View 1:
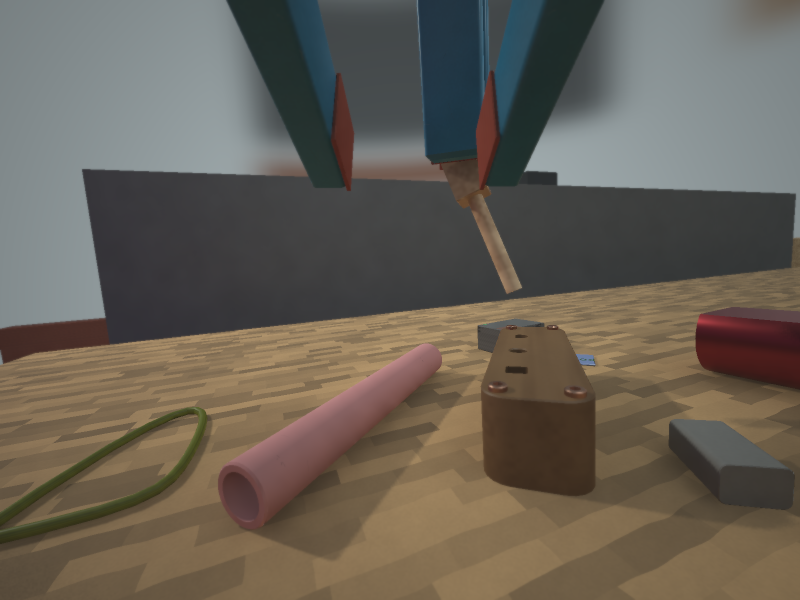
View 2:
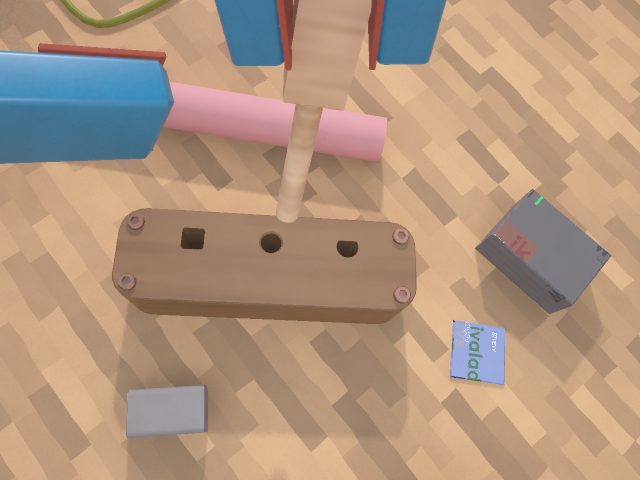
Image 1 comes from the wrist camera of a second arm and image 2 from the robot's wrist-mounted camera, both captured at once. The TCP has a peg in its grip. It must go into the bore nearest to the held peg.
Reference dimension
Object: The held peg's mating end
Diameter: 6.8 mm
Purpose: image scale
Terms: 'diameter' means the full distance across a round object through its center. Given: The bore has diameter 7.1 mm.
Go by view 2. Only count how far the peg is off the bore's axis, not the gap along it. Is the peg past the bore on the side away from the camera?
Yes
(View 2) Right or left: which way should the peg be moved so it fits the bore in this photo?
left
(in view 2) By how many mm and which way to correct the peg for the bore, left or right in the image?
4.6 mm left
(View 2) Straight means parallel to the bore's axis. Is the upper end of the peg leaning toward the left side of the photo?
No
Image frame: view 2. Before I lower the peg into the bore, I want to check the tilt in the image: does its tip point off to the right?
No
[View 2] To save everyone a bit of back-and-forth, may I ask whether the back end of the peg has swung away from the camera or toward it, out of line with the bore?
Away
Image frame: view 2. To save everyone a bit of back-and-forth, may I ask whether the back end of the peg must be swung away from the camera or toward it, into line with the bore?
Toward
